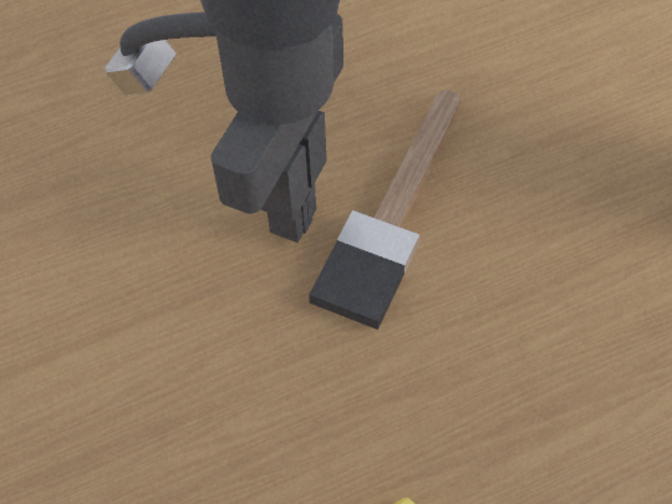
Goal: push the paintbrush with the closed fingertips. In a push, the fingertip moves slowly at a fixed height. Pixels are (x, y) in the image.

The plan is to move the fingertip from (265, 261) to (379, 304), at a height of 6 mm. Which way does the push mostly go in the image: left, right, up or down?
right

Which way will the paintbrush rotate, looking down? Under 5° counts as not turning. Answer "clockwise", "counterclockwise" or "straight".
counterclockwise
